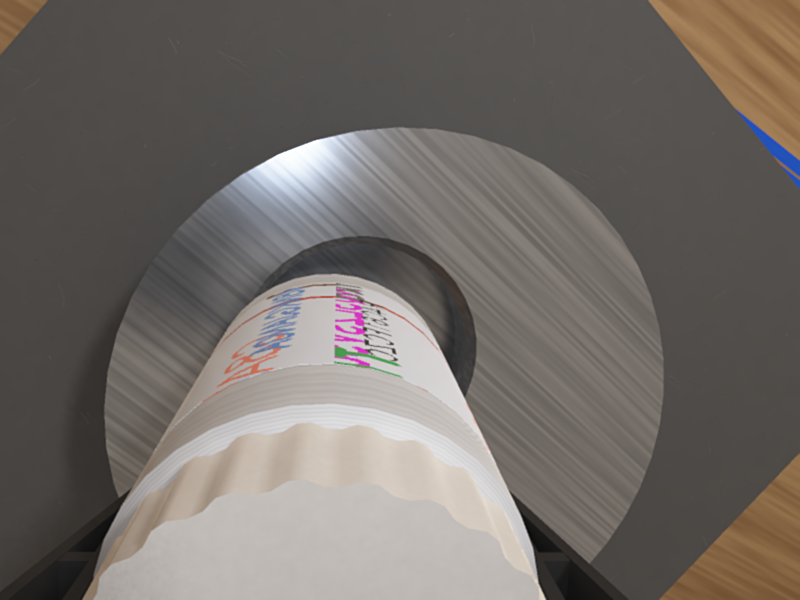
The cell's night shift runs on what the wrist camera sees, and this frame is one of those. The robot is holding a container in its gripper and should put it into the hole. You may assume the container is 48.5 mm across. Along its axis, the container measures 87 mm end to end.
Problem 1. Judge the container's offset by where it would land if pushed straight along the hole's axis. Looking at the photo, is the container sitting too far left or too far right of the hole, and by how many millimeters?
Too far left, 8.3 mm

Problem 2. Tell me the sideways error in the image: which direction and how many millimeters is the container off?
Left, 8.3 mm

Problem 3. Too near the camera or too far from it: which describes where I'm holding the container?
Too far from it.

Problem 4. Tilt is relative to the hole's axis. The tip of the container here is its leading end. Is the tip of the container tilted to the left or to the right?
The tip is tilted to the right.

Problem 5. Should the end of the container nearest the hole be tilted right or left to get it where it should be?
left
